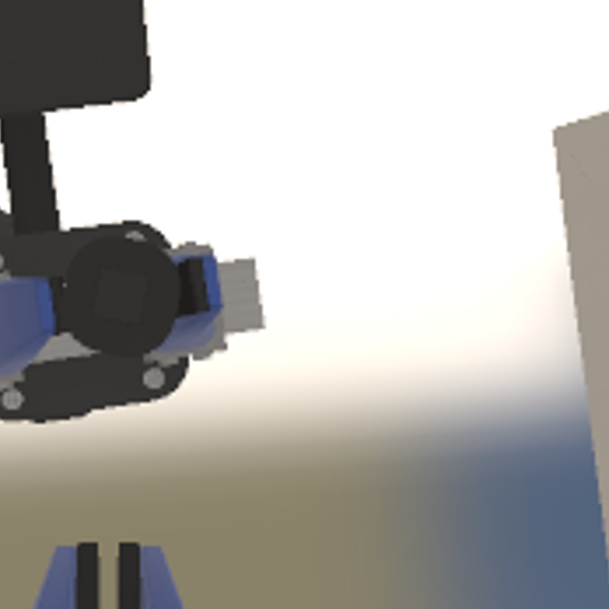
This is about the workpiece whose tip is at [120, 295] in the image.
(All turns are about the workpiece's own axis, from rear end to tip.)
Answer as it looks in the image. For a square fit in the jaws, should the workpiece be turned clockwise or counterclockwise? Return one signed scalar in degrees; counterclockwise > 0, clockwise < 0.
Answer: 19

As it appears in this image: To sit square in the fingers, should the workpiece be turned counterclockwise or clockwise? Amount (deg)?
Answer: 19 deg counterclockwise

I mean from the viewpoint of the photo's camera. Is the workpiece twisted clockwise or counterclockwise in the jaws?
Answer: Clockwise

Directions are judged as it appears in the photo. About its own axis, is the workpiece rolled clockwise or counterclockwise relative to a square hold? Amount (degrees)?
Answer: 19 deg clockwise

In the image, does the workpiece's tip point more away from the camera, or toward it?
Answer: Toward
